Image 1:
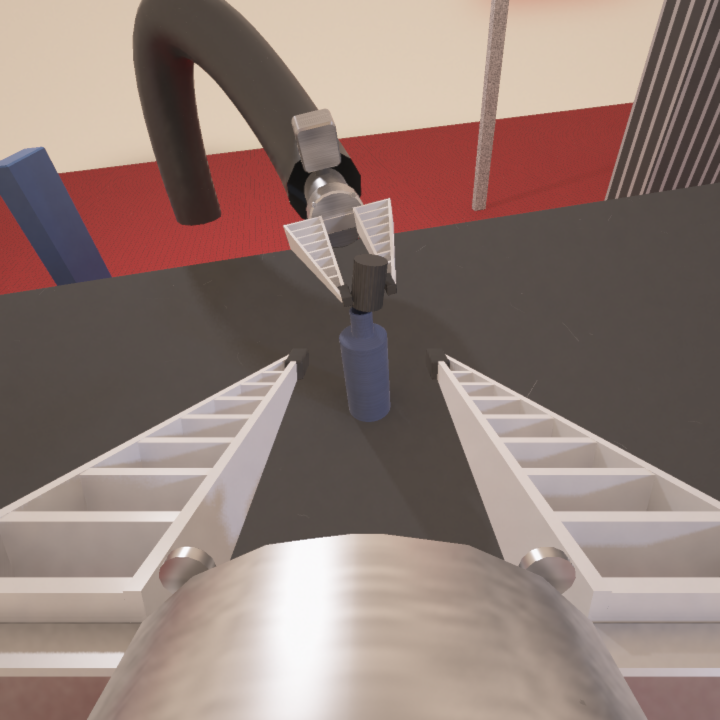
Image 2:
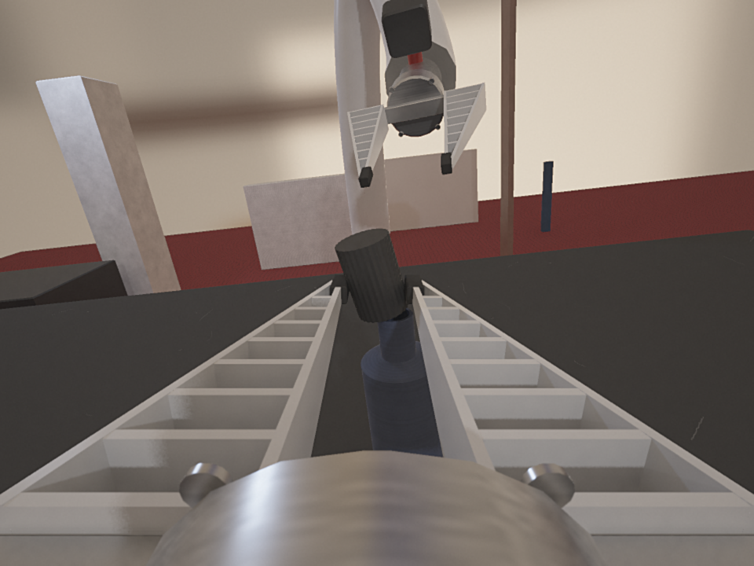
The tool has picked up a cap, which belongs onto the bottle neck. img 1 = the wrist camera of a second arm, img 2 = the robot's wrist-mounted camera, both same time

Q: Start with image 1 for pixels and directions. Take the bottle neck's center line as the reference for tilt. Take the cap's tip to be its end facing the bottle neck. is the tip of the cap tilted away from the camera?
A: no

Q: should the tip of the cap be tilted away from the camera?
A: yes

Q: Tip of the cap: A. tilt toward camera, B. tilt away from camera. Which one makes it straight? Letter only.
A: B

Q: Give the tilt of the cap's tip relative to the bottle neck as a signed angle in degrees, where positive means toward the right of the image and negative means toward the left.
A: -9.4°

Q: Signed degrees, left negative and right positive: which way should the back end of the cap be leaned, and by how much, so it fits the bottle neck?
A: -9.4°

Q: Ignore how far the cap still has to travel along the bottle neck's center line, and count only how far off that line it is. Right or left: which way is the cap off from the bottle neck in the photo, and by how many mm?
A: Right, 4.3 mm

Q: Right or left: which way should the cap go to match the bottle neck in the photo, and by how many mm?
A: Left, 4.3 mm
